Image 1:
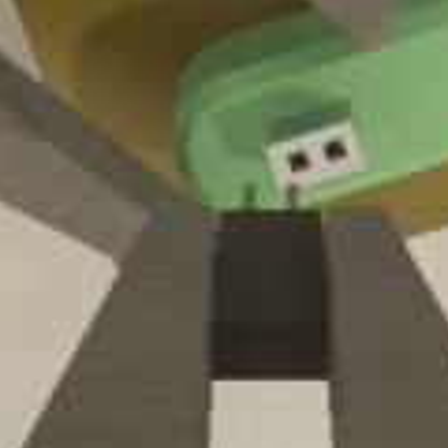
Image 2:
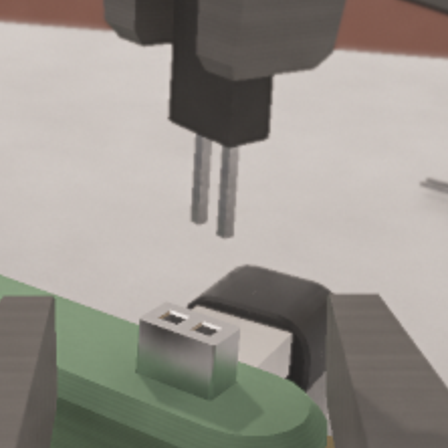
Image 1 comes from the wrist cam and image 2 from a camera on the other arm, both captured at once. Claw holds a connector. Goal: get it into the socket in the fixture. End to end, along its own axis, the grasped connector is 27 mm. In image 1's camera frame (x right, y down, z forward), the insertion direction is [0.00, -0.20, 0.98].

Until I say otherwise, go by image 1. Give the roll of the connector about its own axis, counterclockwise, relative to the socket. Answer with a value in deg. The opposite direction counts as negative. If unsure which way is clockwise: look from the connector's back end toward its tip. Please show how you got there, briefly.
Across its tip, its midline runs from (244, 189) to (297, 189)
Matched to the socket, that would run from (245, 197) to (296, 181)
So it's rolled about 18° clockwise
So: -18
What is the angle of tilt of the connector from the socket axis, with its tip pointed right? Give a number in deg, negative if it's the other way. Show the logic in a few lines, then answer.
Tip at (271, 189)
20 mm back along its center line: (269, 304)
If it were straight, that would be at (271, 310)
The difference has a component of 1.5 px left
At about 13.93 px/mm, that's 1.5 / 13.93 = 0.1 mm
Its back end leans asin(0.1 / 20) = 0° that way
So: 0
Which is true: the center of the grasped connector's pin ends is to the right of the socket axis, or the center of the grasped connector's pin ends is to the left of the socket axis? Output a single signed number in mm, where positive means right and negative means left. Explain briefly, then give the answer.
Tip at (271, 189), socket at (316, 157)
Gap along the axis ≈ 10.9 mm
Pushed straight in, it lands at (270, 137)
Its miss has a component of 44.6 px left
Scale that way ≈ 10.92 px/mm
Offset = 44.6 / 10.92 = 4.1 mm
So: -4.1
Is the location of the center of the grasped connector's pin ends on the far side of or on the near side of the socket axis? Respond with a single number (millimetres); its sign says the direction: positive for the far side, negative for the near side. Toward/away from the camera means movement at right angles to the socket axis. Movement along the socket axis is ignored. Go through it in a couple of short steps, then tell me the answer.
Image 1: tip at (271, 189), socket at (316, 157)
Image 2: tip at (211, 228), socket at (189, 323)
Let g be the gap along the axis, d the offset away from image 1's camera, and s the offset to the right in image 1
s ≈ -4.1 mm
In image 1 it looks 2.4 mm out along the axis: 0.41 g + 0.91 d + 0.03 s = 2.4
In image 2 it looks 7.9 mm out along the axis: 0.9 g + 0.29 d + 0.31 s = 7.9
Solving: g = 10.9 mm, d = -2.1 mm
So: -2.1
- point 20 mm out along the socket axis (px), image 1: (323, 262)
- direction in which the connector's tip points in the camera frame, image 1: [0.01, -0.17, 0.98]
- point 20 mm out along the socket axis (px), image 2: (205, 110)
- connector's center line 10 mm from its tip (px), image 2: (218, 117)
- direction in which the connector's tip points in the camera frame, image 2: [-0.05, 0.98, 0.20]
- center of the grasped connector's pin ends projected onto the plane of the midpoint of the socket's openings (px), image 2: (202, 346)
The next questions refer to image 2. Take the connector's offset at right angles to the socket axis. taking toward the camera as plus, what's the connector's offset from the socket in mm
+4.4 mm
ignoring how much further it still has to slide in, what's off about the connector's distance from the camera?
it's too close
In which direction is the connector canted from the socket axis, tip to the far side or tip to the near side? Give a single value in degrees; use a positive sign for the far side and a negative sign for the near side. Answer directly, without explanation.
1
